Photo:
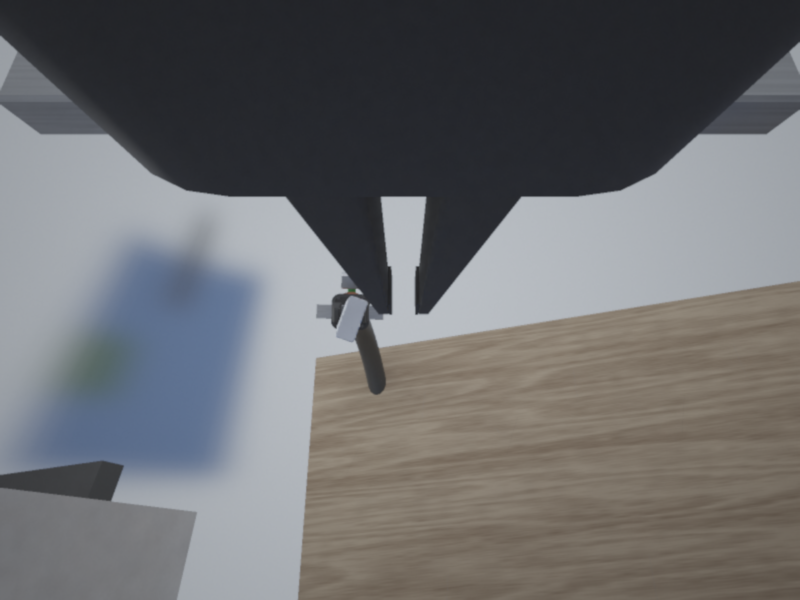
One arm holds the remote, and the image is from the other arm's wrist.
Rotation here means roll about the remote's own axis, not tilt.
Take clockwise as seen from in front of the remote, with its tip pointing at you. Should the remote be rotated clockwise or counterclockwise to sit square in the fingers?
Counterclockwise
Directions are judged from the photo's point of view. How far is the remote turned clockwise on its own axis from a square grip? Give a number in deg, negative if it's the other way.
18
